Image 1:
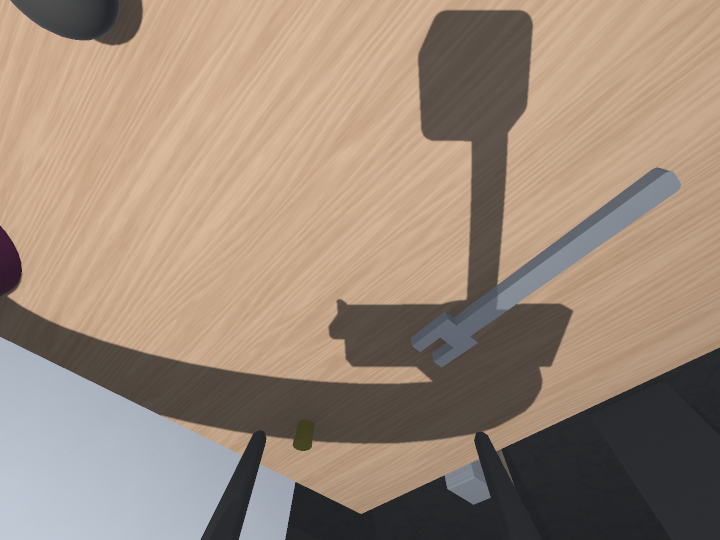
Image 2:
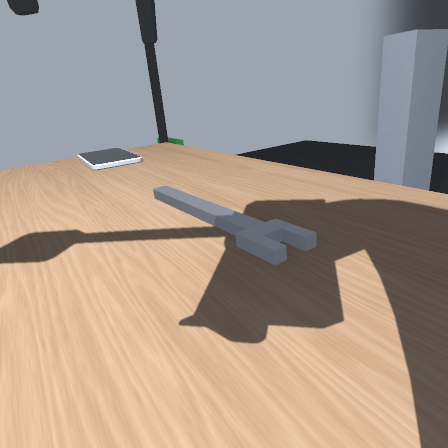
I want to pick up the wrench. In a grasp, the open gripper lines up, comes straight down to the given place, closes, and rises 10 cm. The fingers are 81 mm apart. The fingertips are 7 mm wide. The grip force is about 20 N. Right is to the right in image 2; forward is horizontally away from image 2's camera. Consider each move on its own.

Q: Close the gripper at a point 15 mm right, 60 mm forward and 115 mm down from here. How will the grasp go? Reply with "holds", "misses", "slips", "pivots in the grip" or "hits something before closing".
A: hits something before closing

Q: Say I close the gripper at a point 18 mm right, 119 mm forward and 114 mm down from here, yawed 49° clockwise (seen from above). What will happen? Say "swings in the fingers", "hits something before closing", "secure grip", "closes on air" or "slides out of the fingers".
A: secure grip

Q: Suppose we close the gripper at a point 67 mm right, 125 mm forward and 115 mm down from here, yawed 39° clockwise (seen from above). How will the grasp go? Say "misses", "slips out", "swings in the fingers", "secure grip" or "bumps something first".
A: bumps something first

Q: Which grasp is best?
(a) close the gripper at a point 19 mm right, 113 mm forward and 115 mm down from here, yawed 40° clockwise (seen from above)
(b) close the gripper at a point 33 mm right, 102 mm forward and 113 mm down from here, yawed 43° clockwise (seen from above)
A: (b)

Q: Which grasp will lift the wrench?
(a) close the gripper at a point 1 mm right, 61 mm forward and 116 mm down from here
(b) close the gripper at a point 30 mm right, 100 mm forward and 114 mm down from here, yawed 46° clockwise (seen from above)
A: (b)

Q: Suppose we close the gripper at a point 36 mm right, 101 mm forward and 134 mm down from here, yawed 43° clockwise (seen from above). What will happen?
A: A finger hits the table on the way in.

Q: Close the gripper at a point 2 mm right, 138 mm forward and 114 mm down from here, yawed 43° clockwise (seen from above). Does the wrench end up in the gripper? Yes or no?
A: Yes

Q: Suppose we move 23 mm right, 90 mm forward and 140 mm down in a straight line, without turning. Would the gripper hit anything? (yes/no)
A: yes

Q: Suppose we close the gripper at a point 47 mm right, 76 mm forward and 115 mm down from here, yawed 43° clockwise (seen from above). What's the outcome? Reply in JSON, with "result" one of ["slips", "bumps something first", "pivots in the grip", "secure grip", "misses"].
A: {"result": "secure grip"}

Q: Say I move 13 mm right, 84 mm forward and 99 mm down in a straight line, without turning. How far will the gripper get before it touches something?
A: All the way
